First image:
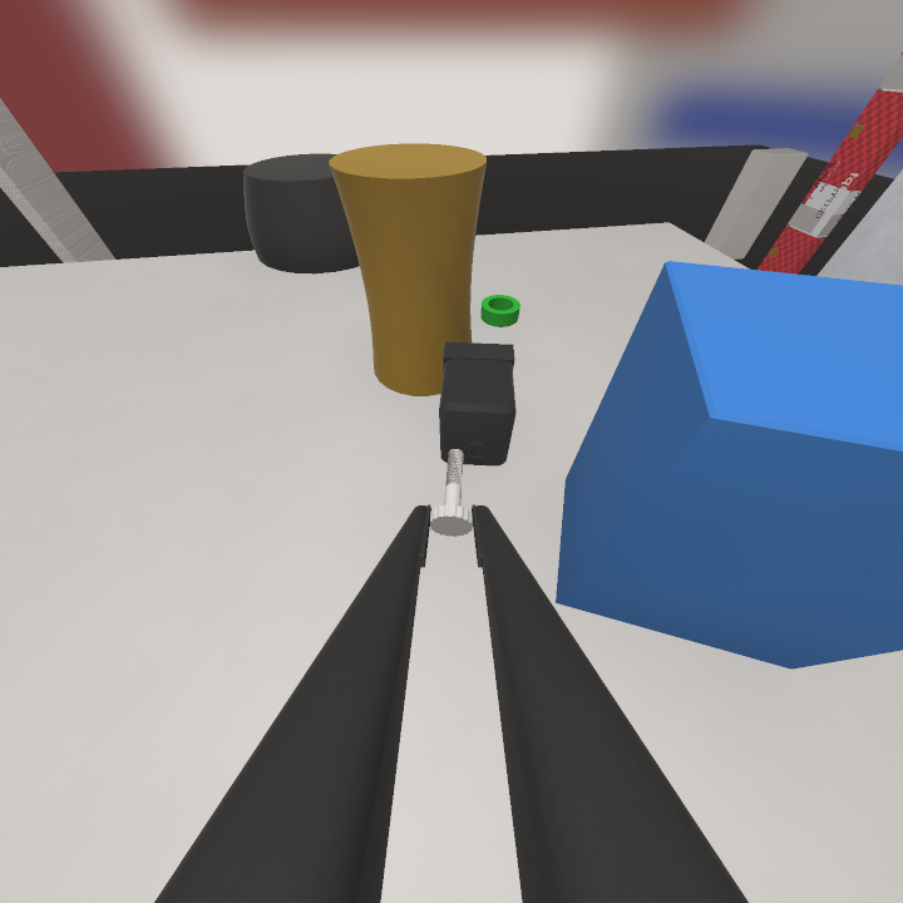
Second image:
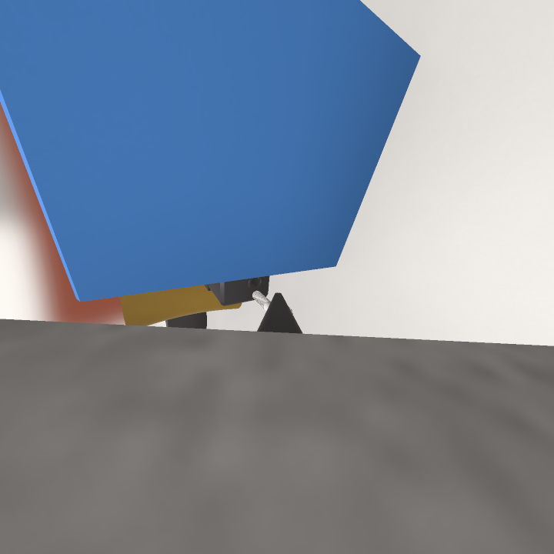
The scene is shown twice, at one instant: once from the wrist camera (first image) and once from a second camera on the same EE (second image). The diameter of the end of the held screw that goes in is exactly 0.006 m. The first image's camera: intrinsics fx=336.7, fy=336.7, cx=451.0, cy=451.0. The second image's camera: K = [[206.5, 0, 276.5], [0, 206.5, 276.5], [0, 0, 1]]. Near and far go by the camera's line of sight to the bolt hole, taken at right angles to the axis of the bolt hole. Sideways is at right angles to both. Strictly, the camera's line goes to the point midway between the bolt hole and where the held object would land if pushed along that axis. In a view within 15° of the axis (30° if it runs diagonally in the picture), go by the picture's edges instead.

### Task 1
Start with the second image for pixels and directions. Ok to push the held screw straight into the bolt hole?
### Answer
Not yet. Move the held screw 6.0 mm up in the image and 5.7 mm towards the camera. Then push it straight in.
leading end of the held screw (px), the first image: [455, 453]
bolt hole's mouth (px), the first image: [477, 452]
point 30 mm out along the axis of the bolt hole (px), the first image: [476, 522]
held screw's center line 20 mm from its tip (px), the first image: [452, 497]
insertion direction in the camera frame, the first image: [0.06, -0.77, 0.63]
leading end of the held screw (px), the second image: [256, 294]
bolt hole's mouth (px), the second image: [256, 282]
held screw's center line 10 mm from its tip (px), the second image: [263, 301]
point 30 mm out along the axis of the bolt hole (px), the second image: [281, 303]
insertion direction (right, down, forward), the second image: [-0.53, -0.35, 0.77]
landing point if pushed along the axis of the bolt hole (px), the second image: [255, 293]
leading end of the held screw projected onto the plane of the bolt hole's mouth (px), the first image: [456, 451]
